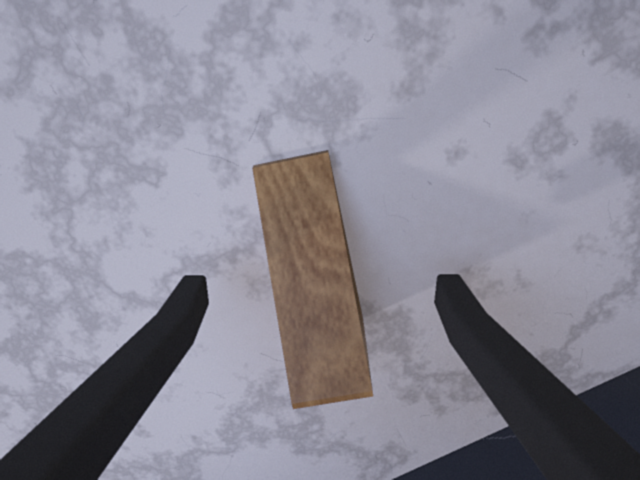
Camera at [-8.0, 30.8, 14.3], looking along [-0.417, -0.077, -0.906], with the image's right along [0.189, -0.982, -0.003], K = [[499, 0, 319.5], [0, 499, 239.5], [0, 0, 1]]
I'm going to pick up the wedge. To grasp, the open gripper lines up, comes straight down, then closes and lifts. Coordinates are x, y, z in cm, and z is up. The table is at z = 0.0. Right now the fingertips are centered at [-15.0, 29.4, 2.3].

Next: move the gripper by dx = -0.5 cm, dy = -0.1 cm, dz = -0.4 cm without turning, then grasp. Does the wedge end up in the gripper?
Yes.

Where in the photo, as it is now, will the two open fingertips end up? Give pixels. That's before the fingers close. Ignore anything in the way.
[212, 299] and [430, 299]

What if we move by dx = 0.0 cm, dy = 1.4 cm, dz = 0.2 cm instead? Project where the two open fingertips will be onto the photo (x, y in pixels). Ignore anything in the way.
[153, 285] and [385, 284]

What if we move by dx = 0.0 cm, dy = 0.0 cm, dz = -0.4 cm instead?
[211, 282] and [432, 281]
